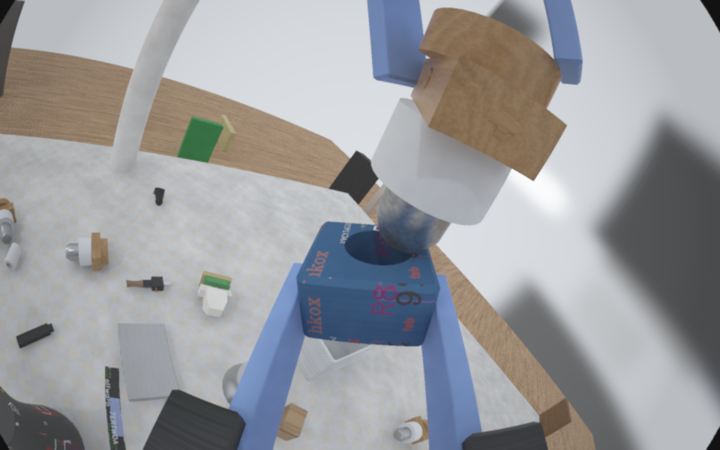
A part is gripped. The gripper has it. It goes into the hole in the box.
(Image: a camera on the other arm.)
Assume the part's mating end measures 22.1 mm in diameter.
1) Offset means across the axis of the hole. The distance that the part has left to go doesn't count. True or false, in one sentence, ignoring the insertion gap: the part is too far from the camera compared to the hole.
True, it is too far from the camera.

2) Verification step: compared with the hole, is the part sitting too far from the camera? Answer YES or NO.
YES

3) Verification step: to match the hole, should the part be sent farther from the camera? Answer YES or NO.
NO

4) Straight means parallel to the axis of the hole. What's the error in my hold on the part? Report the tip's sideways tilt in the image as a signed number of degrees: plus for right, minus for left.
-17.6°

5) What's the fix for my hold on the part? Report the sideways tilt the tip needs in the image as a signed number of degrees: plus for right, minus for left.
17.6°

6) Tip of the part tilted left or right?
Left

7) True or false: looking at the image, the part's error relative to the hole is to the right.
True

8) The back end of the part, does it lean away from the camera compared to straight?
No

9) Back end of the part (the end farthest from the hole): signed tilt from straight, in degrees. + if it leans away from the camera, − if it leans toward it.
-10.6°
